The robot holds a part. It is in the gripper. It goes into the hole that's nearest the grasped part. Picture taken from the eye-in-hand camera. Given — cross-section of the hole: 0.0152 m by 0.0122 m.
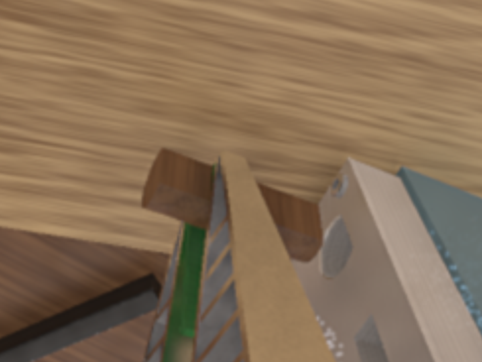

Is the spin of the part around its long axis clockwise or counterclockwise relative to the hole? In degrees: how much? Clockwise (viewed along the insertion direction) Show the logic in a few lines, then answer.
Across its tip, its midline runs from [300, 248] to [324, 218]
Matched to the hole, that would run from [301, 251] to [324, 215]
So it's rolled about 10° clockwise
So: clockwise, 10°
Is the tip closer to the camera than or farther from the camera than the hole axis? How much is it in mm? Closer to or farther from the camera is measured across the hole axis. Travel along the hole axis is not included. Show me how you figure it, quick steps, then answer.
Tip at [312, 233], hole at [336, 245]
Gap along the axis ≈ 8.1 mm
Pushed straight in, it lands at [342, 244]
Its miss has a component of 5.3 px closer to the camera
Scale that way ≈ 1.97 px/mm
Offset = 5.3 / 1.97 = 2.7 mm
So: closer, 2.7 mm
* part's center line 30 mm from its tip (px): [193, 191]
